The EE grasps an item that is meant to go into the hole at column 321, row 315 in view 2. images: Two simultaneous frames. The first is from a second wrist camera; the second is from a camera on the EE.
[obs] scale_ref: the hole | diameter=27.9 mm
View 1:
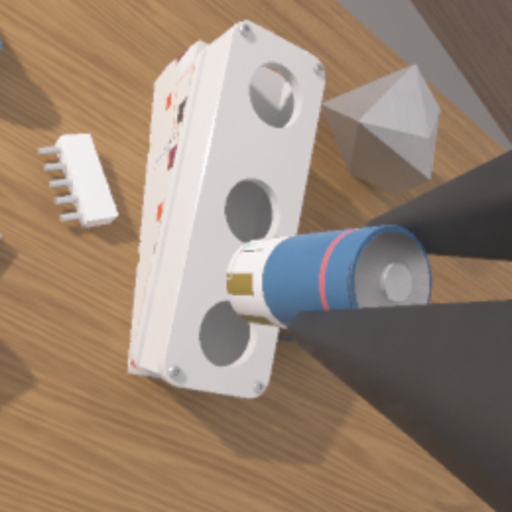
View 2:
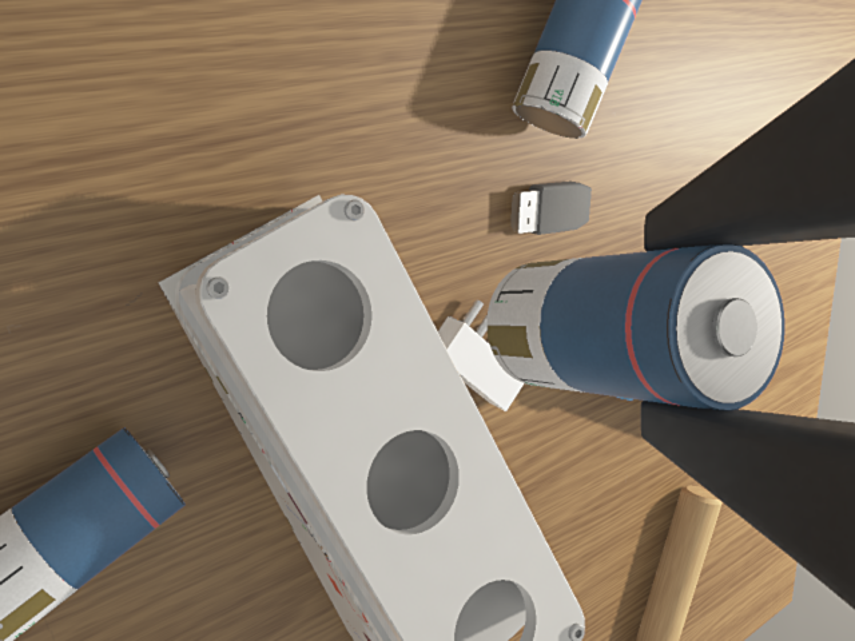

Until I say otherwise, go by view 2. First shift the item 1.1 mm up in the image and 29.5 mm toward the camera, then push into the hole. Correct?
Yes. It's already straight, so go ahead.
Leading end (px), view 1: [261, 281]
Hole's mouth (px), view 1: [229, 334]
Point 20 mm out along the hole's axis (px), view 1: [258, 339]
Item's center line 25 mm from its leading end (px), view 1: [317, 282]
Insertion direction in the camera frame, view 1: [-0.45, 0.00, 0.89]
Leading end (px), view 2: [537, 323]
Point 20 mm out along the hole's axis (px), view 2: [352, 315]
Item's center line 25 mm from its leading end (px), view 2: [619, 325]
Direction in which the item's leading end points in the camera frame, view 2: [-0.48, -0.01, 0.88]
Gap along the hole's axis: 50.3 mm
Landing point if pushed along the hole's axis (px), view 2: [424, 321]
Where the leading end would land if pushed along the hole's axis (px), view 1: [185, 281]
